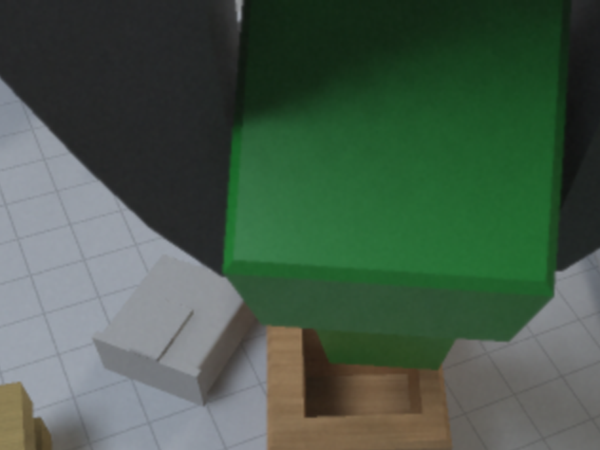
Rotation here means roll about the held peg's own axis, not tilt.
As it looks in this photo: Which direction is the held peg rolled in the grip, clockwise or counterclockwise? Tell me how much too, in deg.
Clockwise, 6°
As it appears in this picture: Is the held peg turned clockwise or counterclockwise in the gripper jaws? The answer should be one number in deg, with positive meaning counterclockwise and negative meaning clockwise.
-6
